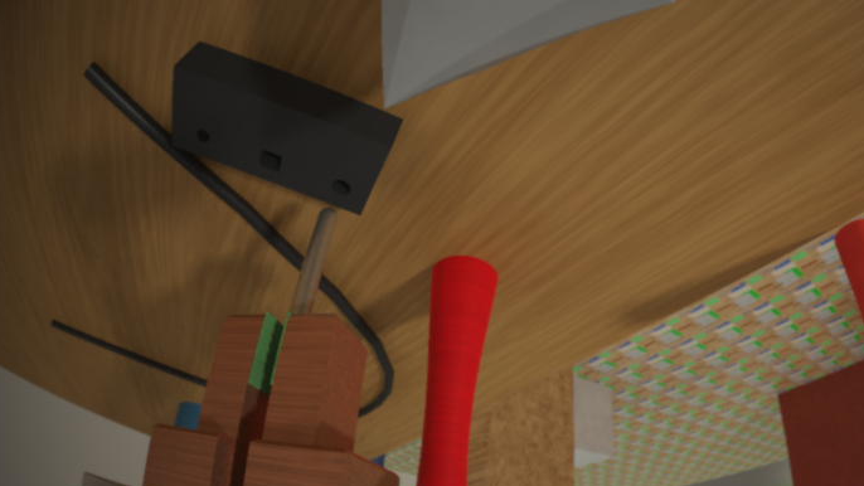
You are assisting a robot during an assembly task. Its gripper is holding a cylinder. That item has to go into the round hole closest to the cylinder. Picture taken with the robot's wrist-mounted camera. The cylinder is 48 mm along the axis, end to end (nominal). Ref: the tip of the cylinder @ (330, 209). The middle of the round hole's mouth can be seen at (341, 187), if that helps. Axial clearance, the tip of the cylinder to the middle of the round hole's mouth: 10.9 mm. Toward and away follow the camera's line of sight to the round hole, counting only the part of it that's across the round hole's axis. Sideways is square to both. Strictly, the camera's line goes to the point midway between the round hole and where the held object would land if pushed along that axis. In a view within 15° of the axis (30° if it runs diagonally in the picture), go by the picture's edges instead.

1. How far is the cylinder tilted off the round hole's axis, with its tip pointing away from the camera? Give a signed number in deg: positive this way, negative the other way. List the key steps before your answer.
If it were straight, the cylinder would be seen about 51° from end-on
It's seen about 55° from end-on
Its back end leans 55 - 51 = 4° further from the camera, so its tip points nearer to the camera
Final answer: -4
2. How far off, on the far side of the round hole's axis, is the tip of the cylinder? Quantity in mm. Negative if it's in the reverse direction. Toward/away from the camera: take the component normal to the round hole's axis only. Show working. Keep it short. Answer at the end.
Tip at (330, 209), round hole at (341, 187)
Gap along the axis ≈ 10.9 mm
Pushed straight in, it lands at (341, 184)
Its miss has a component of 3.1 px nearer to the camera
Scale that way ≈ 2.16 px/mm
Offset = 3.1 / 2.16 = 1.4 mm
Final answer: -1.4
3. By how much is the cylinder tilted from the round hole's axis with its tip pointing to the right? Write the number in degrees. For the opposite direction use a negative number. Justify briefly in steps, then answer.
Tip at (330, 209)
30 mm back along its center line: (303, 299)
If it were straight, that would be at (299, 293)
The difference has a component of 6.0 px to the right
At about 3.63 px/mm, that's 6.0 / 3.63 = 1.7 mm
Its back end leans asin(1.7 / 30) = 3° that way, so its tip points to the left
Final answer: -3
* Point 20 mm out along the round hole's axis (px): (321, 236)
